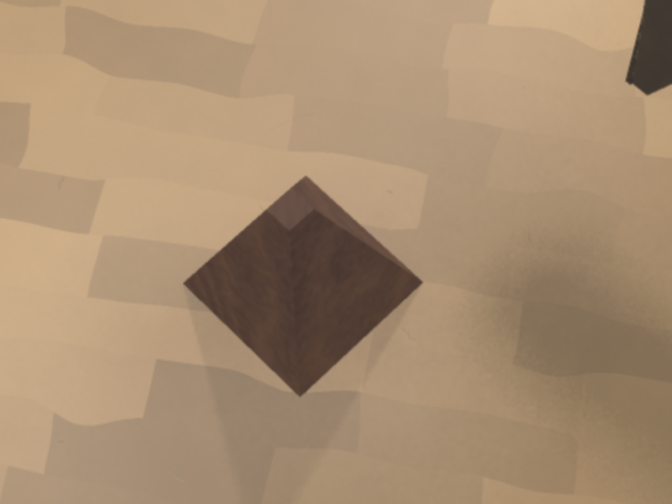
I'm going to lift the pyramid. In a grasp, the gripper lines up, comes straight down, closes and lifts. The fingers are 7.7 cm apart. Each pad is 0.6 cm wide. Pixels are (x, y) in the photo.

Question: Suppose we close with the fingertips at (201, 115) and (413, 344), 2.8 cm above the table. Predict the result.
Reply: It's held firmly, and lifts cleanly.
